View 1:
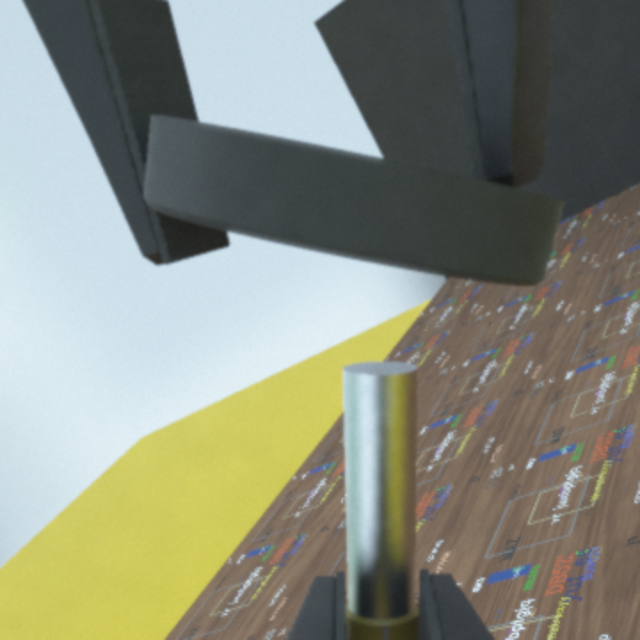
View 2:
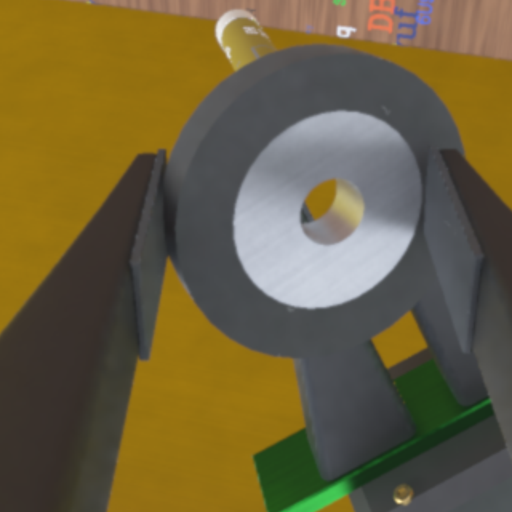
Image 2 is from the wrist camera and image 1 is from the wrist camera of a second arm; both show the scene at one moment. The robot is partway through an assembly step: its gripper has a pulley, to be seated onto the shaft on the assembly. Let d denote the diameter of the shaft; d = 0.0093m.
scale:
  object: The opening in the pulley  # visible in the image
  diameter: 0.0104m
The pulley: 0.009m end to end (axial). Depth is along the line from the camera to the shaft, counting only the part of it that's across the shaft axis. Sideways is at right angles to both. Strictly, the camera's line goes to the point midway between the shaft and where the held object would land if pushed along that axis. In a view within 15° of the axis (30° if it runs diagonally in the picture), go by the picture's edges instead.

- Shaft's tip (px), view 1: [379, 367]
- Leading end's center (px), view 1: [346, 244]
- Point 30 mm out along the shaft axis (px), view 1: [378, 96]
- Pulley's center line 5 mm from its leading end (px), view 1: [354, 198]
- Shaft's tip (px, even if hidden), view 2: [306, 142]
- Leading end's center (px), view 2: [307, 192]
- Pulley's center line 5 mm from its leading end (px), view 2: [320, 202]
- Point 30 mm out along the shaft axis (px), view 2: [354, 222]
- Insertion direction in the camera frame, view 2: [-0.22, -0.35, 0.91]
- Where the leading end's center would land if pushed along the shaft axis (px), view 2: [288, 156]
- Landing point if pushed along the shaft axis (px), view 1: [349, 369]
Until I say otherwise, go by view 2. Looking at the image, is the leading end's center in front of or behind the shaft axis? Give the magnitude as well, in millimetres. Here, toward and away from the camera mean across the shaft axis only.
0.6 mm behind
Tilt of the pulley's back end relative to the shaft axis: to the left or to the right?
Right
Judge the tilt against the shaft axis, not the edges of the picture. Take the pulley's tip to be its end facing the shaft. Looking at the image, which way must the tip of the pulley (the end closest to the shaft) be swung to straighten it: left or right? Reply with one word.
right
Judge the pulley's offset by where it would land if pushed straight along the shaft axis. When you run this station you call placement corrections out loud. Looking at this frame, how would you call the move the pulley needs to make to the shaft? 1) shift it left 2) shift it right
2
